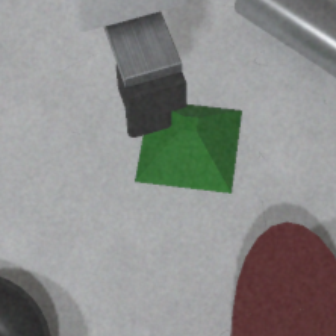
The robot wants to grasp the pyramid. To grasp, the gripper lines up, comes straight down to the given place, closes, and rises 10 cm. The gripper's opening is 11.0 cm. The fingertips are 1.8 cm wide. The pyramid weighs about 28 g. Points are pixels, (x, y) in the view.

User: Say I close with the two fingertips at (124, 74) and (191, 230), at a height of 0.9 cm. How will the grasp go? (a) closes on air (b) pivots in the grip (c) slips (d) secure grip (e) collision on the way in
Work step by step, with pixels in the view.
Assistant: Way in: clear.
The fingers overlap it by 1.1 cm from their tips.
They meet a corner or a slope.
That's too steep for friction to hold.
Answer: c
